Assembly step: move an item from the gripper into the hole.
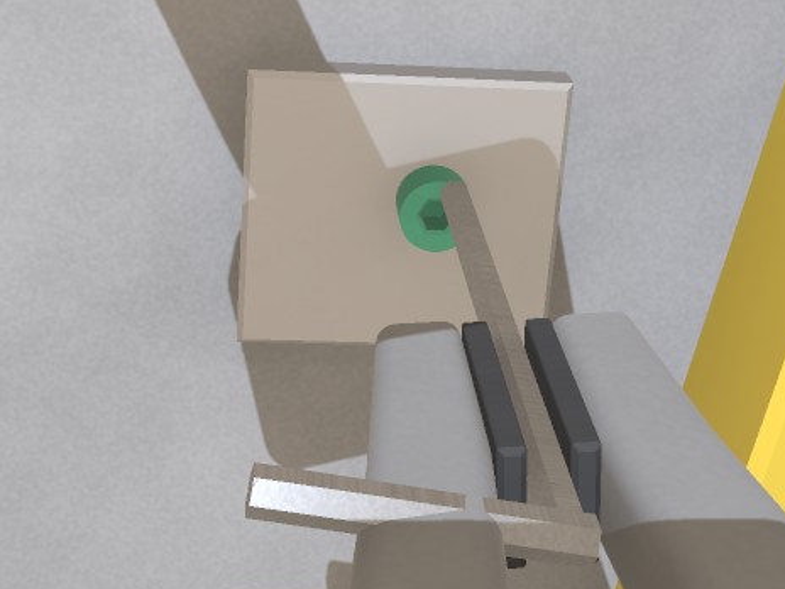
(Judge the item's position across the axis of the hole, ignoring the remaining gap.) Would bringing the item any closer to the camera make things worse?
Yes
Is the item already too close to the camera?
Yes
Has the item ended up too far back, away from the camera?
No
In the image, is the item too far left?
No
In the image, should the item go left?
Yes
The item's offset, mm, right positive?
2.7 mm
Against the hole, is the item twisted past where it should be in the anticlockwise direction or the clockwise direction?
clockwise
